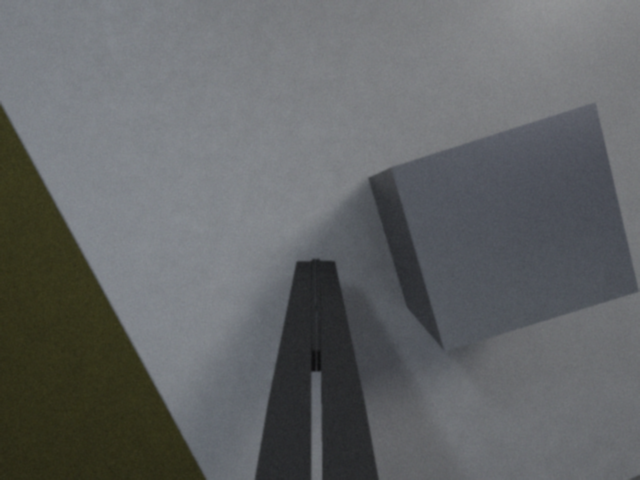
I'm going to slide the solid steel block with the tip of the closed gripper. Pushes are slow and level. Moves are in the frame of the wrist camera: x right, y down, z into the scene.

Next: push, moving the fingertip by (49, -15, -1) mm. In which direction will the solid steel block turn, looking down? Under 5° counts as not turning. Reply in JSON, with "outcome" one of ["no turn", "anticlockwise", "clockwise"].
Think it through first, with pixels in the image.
The push goes from (315, 270) to (428, 235).
In the image, it goes mostly right.
The center of mass is at (482, 225). Projected to the push's height, it's at (468, 223).
The push's line passes through the center of mass.
Pushing right, through the center of mass, slides it with almost no turn.
Answer: {"outcome": "no turn"}
